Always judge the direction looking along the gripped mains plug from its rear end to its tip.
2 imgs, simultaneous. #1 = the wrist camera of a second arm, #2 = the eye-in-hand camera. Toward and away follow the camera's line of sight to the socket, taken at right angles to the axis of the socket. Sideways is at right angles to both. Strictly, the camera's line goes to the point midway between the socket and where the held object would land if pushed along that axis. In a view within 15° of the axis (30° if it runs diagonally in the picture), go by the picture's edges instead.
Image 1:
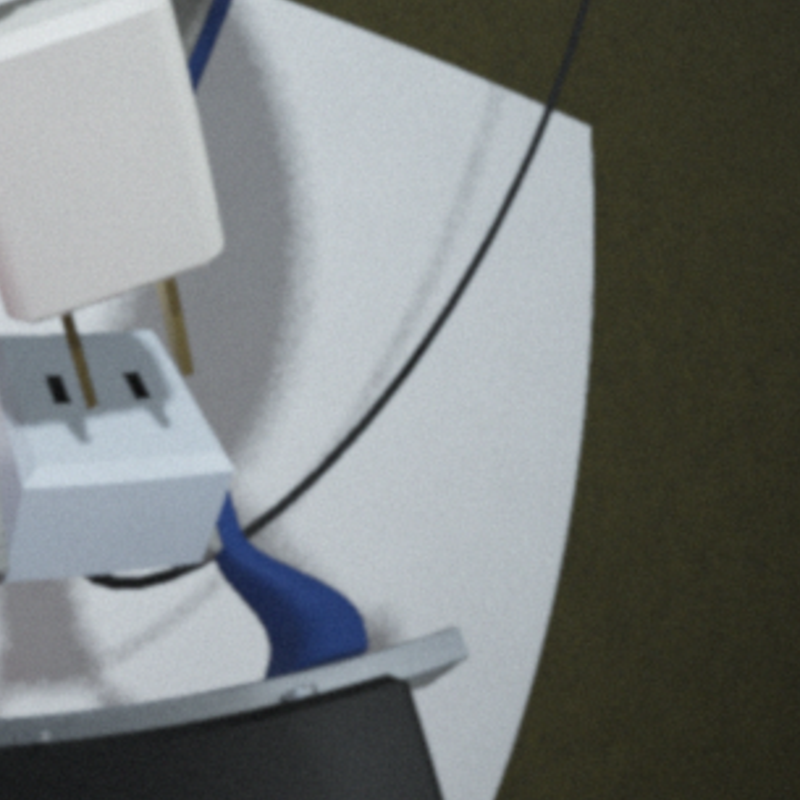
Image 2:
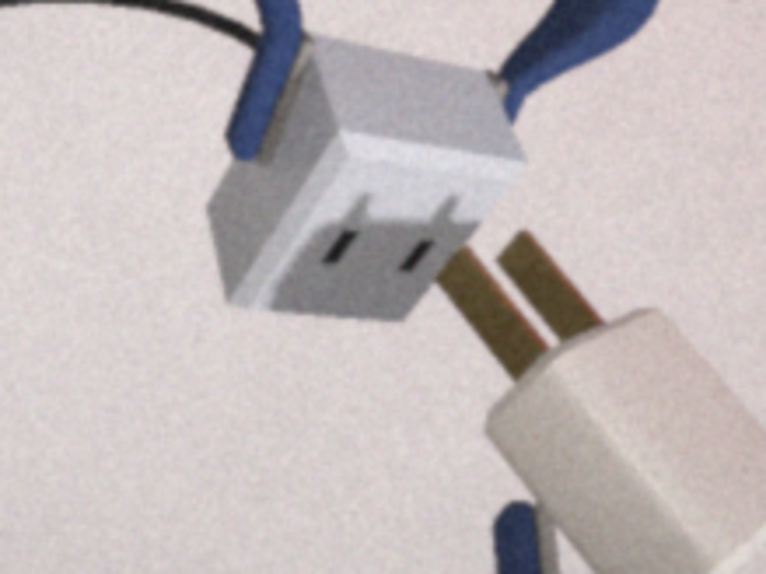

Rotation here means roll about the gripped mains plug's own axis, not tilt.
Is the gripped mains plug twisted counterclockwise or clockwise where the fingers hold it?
Clockwise
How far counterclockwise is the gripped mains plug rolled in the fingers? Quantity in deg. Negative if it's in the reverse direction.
-33
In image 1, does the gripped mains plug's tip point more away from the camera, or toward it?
Away
